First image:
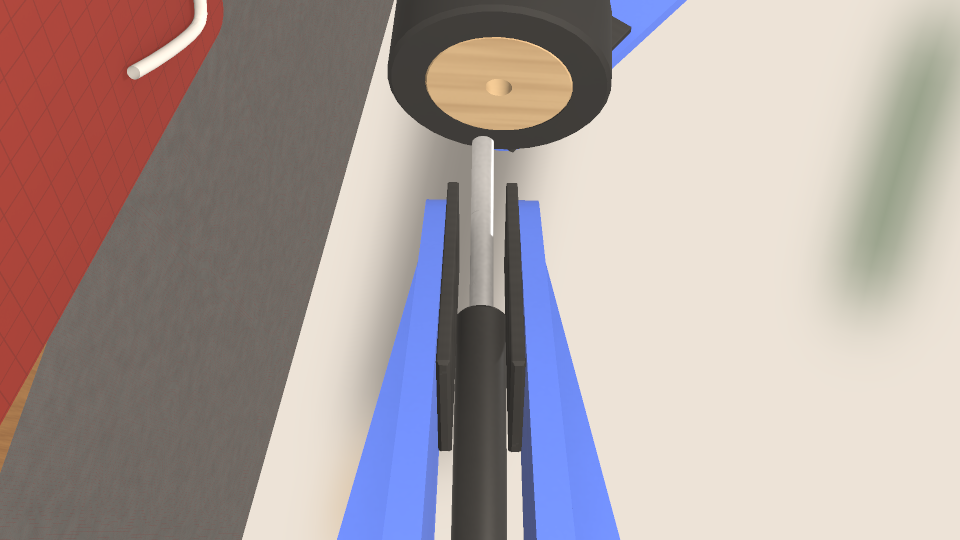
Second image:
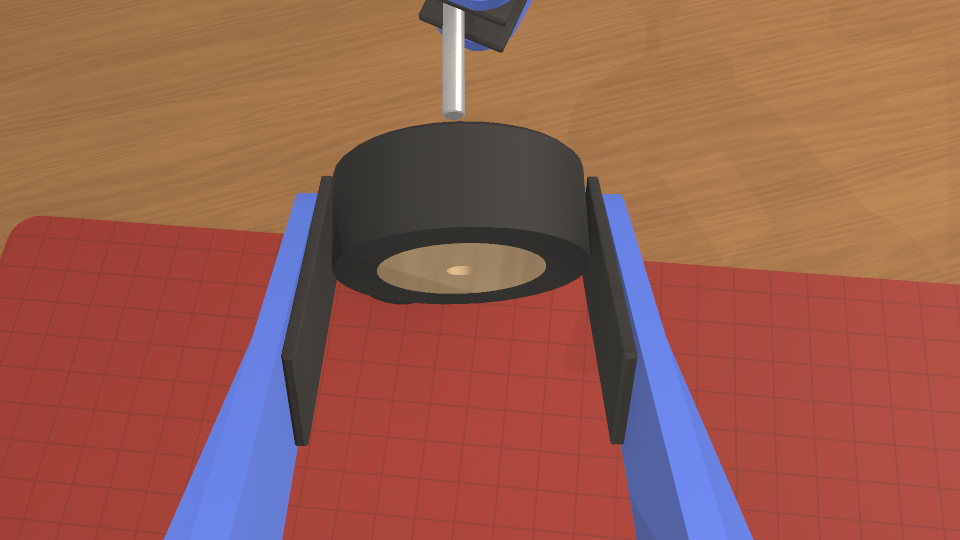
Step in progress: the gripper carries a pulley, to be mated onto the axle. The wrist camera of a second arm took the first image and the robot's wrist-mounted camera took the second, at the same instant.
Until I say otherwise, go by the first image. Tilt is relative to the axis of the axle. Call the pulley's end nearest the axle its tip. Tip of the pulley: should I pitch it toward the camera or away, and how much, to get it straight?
Toward, 2°
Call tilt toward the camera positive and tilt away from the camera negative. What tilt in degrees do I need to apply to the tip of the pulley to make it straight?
+2°
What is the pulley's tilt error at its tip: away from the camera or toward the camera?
The tip is off by 2° away from the camera.
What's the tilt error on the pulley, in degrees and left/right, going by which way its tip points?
3° left
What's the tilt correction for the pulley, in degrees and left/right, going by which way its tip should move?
3° right
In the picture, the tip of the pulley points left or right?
left
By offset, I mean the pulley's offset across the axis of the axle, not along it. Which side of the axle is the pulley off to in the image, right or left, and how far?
Right, 3 mm
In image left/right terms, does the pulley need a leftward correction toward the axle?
Yes
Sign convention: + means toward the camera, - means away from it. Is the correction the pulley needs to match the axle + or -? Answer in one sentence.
The correction is -.
